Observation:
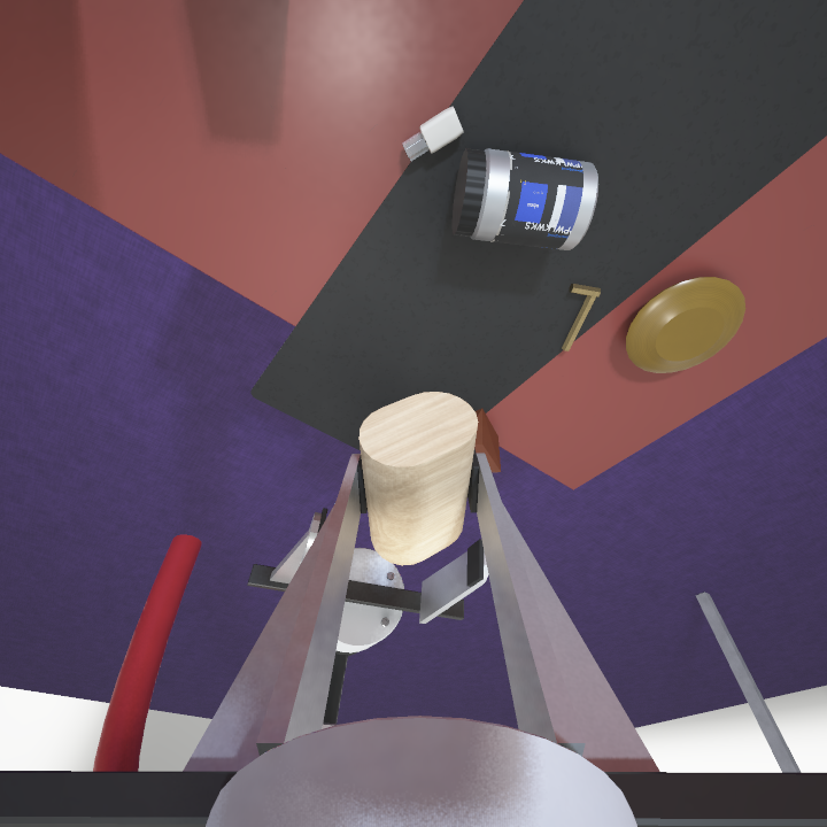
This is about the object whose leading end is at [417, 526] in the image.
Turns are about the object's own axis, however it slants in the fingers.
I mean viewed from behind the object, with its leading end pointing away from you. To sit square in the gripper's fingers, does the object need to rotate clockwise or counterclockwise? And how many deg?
Clockwise, 32°

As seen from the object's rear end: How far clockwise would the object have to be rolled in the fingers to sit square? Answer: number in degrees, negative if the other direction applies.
32

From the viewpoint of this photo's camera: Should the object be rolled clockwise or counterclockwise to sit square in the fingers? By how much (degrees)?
Clockwise, 32°

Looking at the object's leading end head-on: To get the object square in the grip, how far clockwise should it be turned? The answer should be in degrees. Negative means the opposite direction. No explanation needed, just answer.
-32
